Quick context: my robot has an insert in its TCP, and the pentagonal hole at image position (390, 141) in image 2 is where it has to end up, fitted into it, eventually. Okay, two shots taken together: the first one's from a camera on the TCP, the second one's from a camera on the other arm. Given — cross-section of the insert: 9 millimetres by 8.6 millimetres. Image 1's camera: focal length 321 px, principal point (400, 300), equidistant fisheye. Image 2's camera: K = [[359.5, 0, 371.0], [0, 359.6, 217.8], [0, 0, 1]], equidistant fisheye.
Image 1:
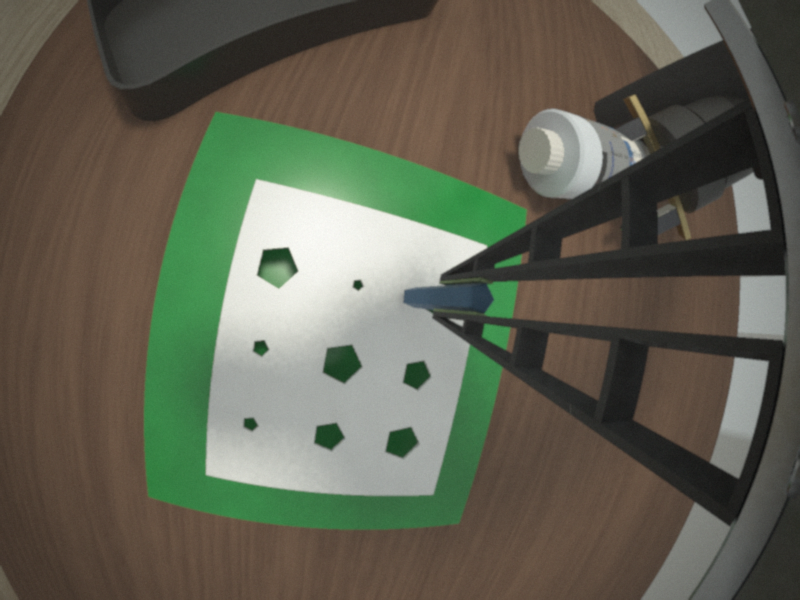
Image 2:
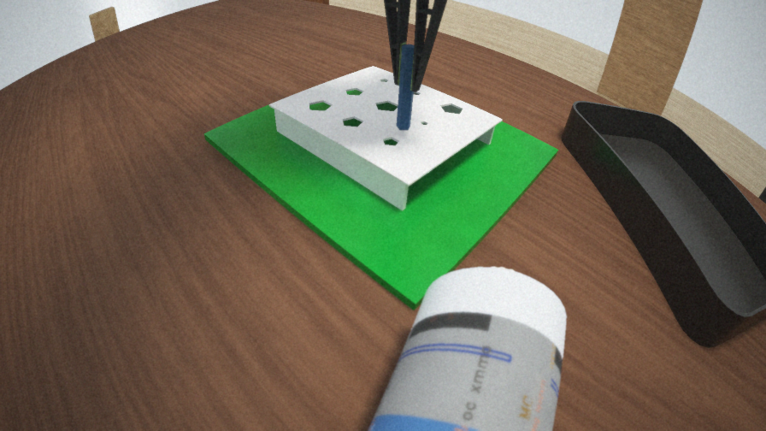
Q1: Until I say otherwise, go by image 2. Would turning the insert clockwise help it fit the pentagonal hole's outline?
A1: Yes.

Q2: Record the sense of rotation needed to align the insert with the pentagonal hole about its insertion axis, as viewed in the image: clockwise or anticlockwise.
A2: clockwise

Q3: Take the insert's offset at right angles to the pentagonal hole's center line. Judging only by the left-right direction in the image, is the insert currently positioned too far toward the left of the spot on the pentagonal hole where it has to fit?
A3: No

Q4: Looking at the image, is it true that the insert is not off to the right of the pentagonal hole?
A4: No

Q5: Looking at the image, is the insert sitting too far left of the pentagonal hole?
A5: No

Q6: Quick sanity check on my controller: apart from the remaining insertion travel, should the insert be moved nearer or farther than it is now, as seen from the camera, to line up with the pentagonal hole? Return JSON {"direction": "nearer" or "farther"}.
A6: {"direction": "nearer"}
